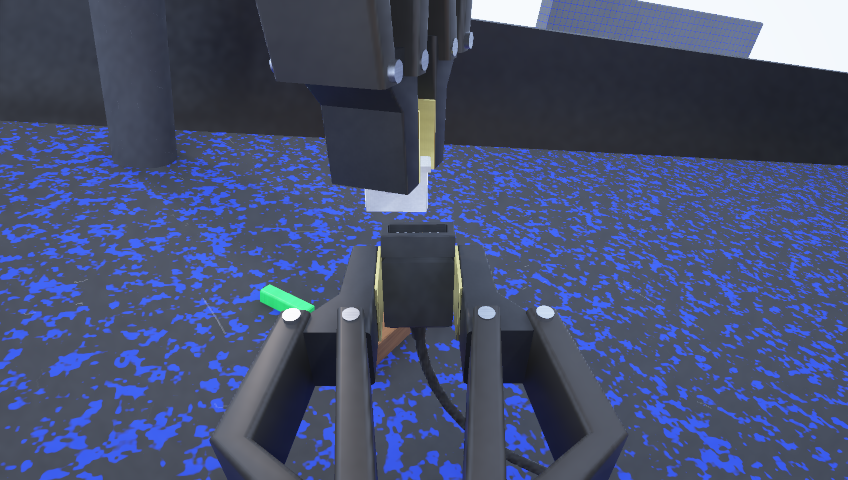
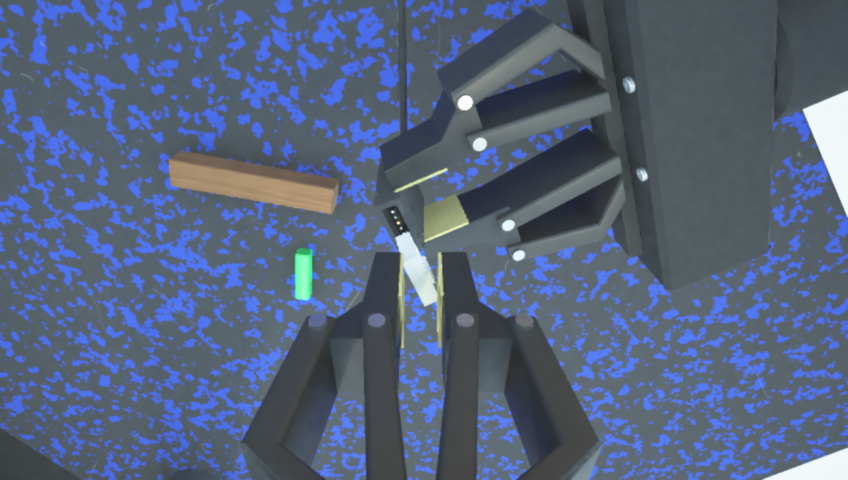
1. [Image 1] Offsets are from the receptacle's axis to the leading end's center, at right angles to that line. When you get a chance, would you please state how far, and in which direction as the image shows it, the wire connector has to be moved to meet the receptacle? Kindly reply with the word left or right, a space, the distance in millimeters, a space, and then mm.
right 6.2 mm

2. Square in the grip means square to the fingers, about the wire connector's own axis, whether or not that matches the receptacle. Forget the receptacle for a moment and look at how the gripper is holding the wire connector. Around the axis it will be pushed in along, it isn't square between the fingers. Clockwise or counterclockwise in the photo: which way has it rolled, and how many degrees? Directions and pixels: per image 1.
counterclockwise, 22 degrees

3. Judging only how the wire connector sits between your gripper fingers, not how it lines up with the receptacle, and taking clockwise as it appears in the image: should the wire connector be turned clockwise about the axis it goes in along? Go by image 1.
Yes

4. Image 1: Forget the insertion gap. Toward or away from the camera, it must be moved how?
Away from the camera

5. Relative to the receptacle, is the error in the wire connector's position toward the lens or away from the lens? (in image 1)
Toward the lens

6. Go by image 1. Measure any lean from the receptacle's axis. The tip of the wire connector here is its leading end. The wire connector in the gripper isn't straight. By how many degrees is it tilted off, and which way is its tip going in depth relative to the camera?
13°, tip away from the camera

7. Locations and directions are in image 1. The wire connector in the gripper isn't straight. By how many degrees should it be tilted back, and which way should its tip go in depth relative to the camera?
13°, tip toward the camera
